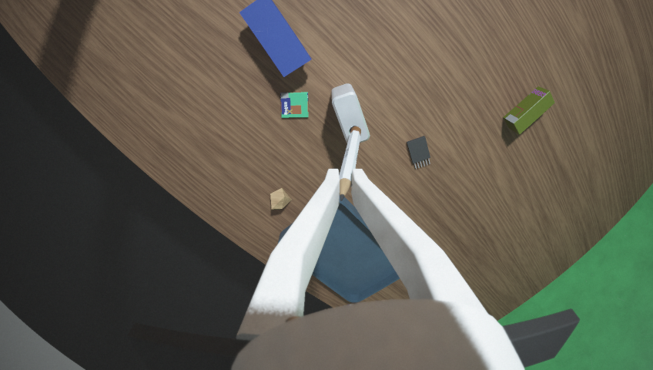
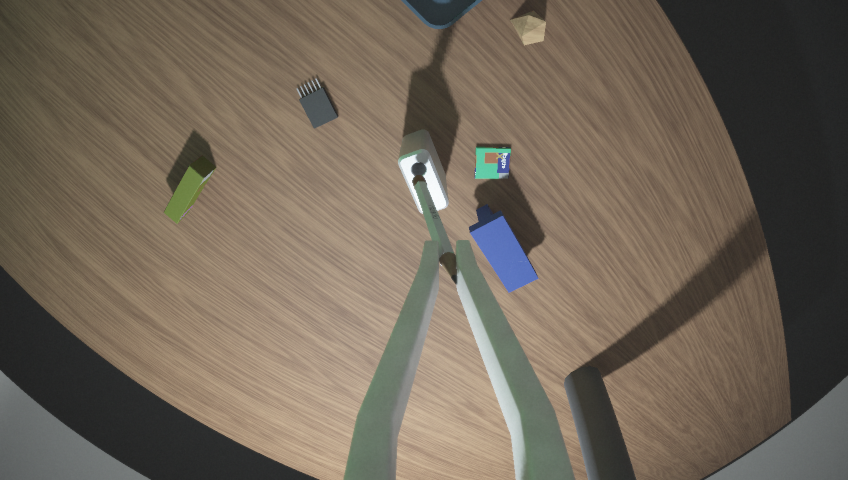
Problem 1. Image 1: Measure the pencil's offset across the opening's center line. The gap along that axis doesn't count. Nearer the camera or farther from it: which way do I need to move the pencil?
Farther from it.
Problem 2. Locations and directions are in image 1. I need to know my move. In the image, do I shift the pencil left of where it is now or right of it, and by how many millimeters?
Left of it, 1.3 mm
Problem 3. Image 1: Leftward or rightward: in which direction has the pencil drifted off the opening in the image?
Rightward
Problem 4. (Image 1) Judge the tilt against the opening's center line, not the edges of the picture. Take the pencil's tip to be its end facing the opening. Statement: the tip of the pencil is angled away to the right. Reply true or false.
true
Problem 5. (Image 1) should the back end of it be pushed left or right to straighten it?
right
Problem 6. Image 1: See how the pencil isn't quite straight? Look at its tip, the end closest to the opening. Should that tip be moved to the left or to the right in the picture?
Left
